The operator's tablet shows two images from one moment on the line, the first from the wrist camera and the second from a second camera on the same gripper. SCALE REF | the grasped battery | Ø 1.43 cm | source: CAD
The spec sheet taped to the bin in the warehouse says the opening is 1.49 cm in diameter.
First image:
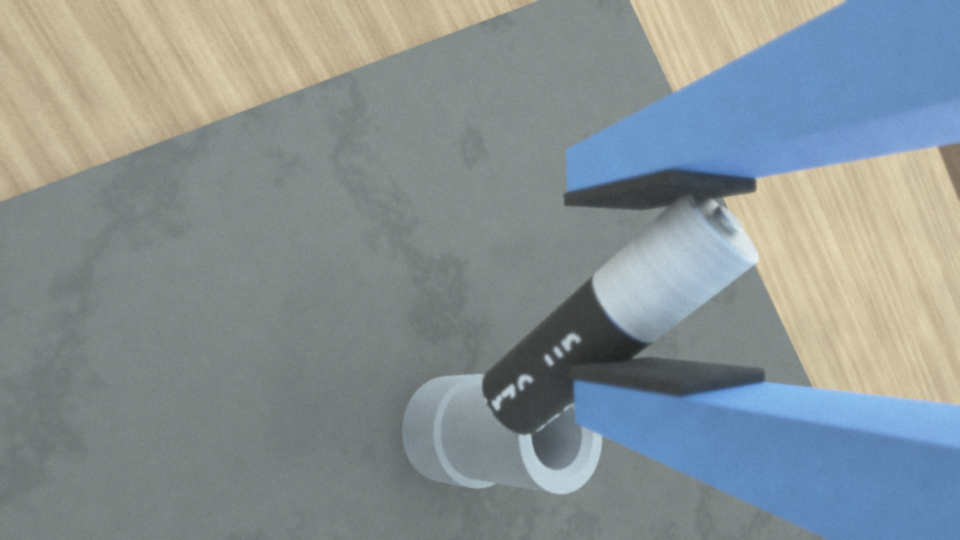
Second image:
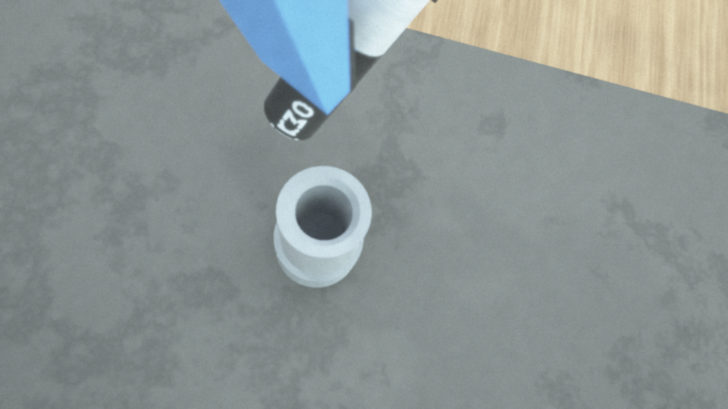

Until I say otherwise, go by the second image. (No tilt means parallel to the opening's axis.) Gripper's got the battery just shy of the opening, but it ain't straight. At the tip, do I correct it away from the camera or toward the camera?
Away
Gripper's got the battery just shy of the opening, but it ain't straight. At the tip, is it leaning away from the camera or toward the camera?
Toward
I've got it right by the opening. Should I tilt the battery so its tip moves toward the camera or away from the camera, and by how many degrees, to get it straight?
Tip away from the camera, 17°
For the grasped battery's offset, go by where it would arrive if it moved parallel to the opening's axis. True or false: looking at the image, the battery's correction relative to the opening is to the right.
True
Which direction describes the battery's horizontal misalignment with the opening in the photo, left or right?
Left
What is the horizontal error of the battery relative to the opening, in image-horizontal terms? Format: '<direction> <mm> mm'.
left 10 mm
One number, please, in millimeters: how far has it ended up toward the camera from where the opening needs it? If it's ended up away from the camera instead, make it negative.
-21 mm
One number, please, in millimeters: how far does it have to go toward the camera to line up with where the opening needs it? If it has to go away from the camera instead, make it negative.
+21 mm
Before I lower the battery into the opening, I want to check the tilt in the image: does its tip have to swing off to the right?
Yes
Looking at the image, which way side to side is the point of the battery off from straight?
Left
